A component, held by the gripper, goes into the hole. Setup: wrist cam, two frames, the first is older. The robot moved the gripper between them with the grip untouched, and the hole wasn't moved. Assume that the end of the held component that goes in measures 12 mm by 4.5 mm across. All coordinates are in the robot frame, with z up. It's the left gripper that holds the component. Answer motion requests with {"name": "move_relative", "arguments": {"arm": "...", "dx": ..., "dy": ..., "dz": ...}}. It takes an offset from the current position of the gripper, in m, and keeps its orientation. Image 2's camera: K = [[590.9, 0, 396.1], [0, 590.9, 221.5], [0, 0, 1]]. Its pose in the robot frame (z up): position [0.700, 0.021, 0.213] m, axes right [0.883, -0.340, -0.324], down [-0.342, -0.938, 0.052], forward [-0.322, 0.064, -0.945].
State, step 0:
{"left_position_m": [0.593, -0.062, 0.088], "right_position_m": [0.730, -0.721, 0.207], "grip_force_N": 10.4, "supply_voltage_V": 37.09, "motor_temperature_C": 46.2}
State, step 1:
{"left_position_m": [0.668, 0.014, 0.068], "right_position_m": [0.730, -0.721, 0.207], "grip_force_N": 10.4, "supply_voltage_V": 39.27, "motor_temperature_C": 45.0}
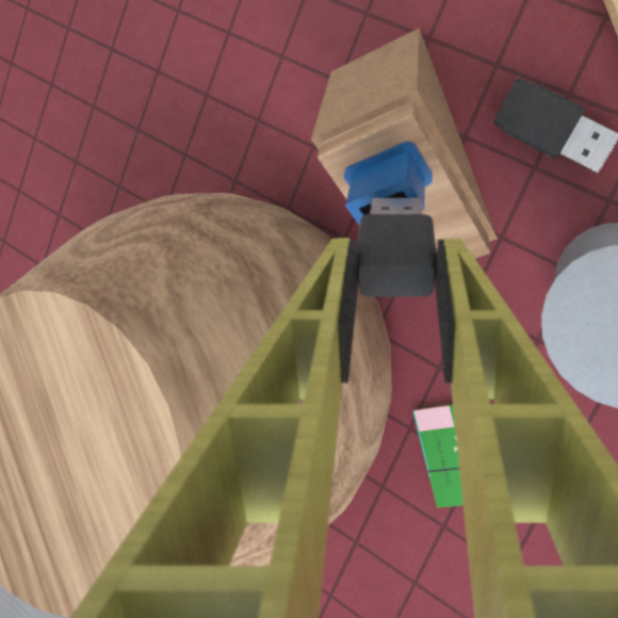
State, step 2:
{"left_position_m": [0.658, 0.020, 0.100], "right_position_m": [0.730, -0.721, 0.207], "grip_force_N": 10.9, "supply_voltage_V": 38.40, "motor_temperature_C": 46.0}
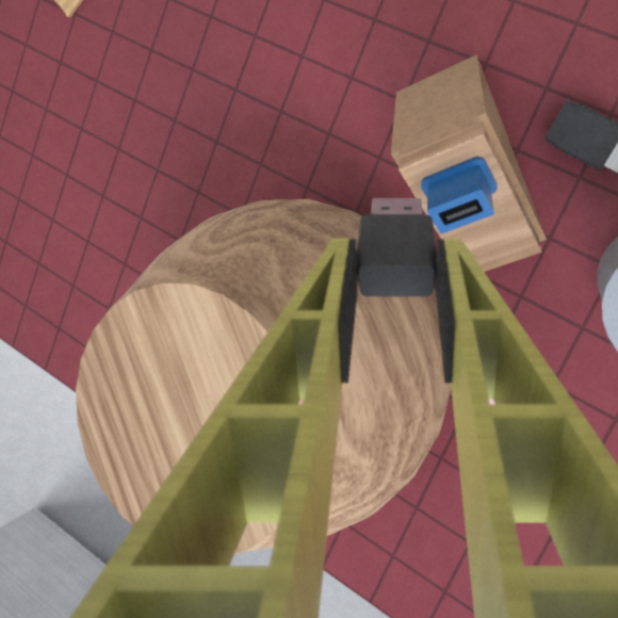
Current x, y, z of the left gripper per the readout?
[0.658, 0.020, 0.100]

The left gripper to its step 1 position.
{"name": "move_relative", "arguments": {"arm": "left", "dx": 0.010, "dy": -0.006, "dz": -0.032}}

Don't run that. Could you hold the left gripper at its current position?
{"name": "move_relative", "arguments": {"arm": "left", "dx": 0.000, "dy": 0.000, "dz": 0.000}}
